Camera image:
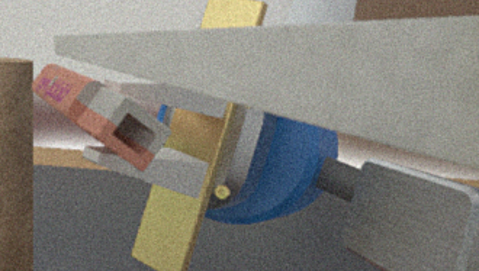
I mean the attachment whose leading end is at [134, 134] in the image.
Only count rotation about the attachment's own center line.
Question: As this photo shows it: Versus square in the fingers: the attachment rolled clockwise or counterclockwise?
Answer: clockwise
